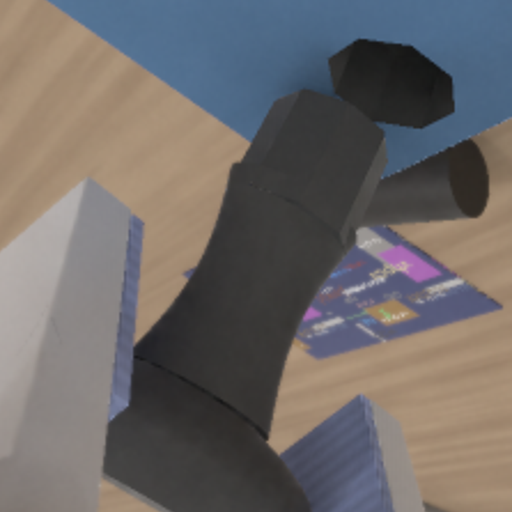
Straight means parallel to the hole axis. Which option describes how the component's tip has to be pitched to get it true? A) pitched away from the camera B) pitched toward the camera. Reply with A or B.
A

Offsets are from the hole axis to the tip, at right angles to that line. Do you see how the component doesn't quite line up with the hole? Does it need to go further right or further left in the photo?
It needs to go further right.

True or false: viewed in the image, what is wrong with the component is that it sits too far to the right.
False

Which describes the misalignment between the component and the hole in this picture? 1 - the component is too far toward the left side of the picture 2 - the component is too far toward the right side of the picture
1

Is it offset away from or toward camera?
Away

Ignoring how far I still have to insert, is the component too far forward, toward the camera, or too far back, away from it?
It's too far back.

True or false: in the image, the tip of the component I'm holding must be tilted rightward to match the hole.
False

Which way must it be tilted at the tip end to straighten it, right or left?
left
